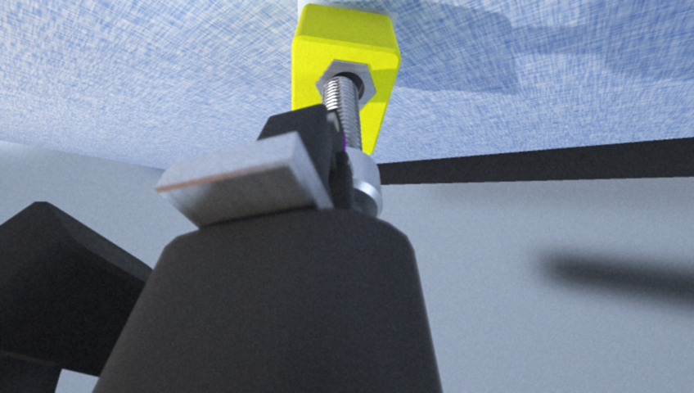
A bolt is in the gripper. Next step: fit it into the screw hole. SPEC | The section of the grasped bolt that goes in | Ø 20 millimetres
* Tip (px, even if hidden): (340, 92)
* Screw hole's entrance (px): (346, 89)
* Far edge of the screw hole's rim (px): (345, 105)
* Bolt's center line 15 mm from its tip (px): (339, 107)
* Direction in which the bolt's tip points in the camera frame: [0.00, -0.73, 0.69]
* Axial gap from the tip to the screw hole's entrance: 3 mm
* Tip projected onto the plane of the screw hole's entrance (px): (340, 89)

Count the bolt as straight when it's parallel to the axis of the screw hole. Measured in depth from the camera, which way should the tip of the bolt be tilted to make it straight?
Toward the camera

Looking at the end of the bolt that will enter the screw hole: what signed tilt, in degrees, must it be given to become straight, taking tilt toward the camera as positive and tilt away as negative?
3°
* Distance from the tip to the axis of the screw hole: 3 mm
